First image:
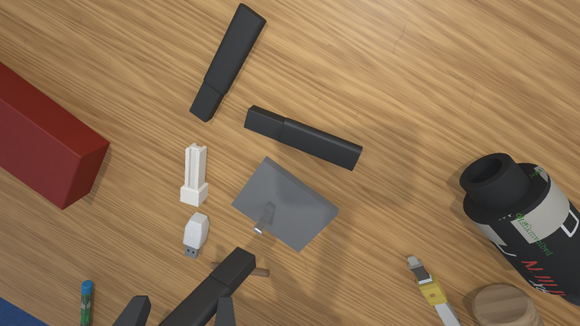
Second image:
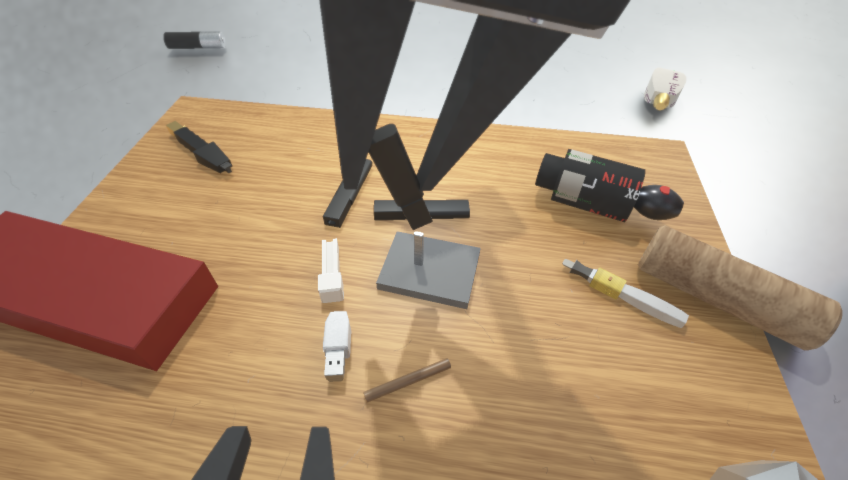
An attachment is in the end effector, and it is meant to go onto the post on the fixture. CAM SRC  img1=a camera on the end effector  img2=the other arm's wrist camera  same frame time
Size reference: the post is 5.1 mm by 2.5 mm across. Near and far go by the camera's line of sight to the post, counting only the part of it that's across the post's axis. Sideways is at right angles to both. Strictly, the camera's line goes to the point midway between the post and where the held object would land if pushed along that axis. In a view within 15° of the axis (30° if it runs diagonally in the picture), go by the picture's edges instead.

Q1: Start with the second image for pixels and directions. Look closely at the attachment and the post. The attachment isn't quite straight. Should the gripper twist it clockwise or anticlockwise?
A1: clockwise
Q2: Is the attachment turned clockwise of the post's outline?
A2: No.
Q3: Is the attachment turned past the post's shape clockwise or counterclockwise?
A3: counterclockwise
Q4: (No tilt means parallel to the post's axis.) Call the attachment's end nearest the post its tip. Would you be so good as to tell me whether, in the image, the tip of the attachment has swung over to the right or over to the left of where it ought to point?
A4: It has swung 15.1° over to the right.
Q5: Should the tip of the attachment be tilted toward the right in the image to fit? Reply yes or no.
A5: no
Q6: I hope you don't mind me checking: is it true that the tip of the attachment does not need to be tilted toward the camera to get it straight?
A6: No
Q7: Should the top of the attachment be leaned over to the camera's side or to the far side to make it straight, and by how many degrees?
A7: To the far side, 9.9 degrees.
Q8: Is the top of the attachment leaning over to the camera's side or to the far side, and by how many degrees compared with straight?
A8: To the camera's side, 9.9 degrees.
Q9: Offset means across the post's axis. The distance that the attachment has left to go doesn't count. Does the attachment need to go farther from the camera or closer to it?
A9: Farther from the camera, by 3.5 mm.
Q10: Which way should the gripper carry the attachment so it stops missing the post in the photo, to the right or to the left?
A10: It should carry it to the left.
